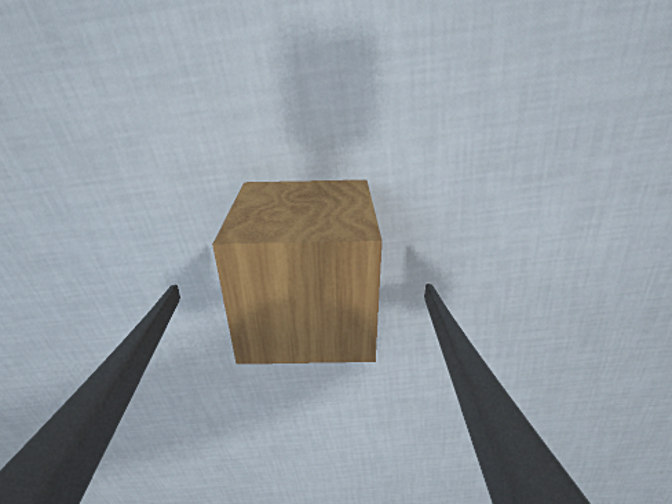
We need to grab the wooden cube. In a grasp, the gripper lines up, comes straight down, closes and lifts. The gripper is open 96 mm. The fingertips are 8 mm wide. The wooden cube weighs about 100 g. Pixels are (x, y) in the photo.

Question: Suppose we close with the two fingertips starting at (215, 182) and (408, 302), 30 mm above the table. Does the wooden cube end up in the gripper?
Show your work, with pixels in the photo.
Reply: Way in: clear.
The fingers overlap it by 25 mm from their tips.
They meet a corner or a slope.
That's too steep for friction to hold.
Answer: No
